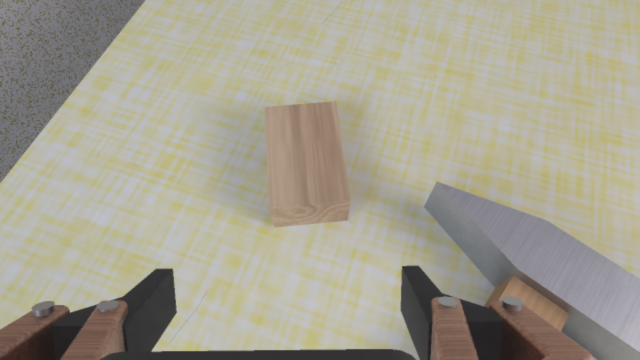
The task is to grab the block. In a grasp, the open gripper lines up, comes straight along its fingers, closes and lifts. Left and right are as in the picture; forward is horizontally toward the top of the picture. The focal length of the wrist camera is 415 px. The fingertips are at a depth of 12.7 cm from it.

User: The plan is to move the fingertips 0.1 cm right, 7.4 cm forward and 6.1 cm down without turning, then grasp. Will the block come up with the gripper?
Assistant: No

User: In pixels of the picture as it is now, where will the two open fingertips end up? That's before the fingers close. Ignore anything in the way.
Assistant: (237, 174) and (370, 173)

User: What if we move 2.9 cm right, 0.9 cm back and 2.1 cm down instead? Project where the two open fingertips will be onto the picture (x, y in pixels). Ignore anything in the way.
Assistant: (275, 331) and (478, 329)

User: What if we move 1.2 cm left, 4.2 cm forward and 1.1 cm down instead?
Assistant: (170, 184) and (353, 182)

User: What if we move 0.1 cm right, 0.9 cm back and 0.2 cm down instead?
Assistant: (175, 321) and (406, 319)

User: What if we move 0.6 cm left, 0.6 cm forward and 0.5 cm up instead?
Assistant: (151, 266) and (380, 264)

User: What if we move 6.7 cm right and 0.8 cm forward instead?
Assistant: (392, 265) and (612, 262)
